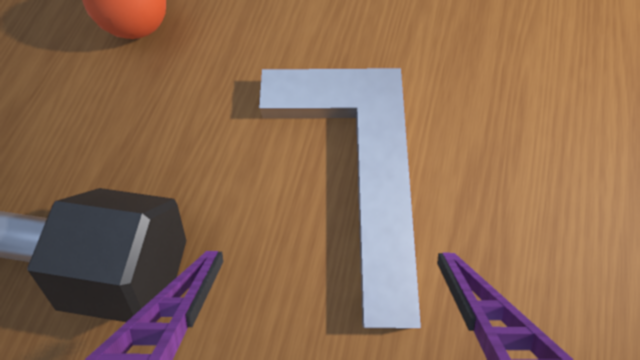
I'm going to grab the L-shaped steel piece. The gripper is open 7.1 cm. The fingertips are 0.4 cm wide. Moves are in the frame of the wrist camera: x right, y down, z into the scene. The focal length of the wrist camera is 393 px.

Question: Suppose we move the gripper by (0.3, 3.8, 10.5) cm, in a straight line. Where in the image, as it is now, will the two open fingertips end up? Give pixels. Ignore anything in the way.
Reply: (270, 286) and (388, 287)

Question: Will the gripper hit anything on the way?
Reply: Yes.
